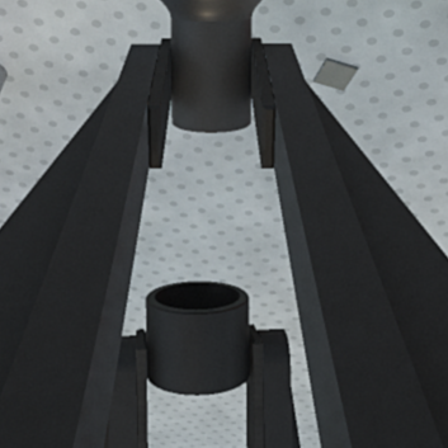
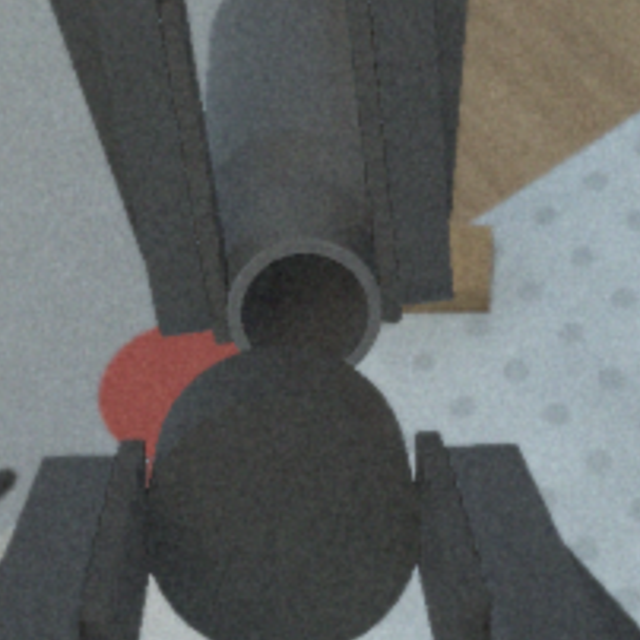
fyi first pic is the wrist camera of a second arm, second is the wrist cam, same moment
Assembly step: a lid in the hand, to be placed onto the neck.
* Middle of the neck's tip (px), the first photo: [211, 123]
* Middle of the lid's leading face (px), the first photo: [197, 295]
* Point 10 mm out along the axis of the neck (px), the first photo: [211, 180]
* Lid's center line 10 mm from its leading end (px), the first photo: [198, 352]
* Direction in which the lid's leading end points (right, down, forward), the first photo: [-0.01, -1.00, -0.04]
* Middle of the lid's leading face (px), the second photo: [280, 467]
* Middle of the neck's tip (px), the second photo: [304, 314]
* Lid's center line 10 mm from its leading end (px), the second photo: [282, 512]
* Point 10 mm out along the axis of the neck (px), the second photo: [308, 358]
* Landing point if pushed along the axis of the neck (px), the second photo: [274, 313]
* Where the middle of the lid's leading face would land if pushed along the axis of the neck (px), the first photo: [196, 124]

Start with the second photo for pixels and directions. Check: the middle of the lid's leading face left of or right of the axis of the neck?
Left

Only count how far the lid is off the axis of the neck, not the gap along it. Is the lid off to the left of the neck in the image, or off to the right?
It's off to the left.

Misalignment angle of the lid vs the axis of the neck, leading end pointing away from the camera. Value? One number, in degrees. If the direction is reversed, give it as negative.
8

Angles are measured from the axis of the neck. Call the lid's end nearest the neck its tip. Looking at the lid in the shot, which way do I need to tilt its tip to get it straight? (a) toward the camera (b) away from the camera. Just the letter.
a

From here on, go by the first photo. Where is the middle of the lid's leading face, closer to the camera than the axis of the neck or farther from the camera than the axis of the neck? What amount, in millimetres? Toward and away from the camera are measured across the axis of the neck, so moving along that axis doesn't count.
Closer, 0.4 mm

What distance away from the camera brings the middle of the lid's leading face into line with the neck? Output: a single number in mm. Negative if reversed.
0.4
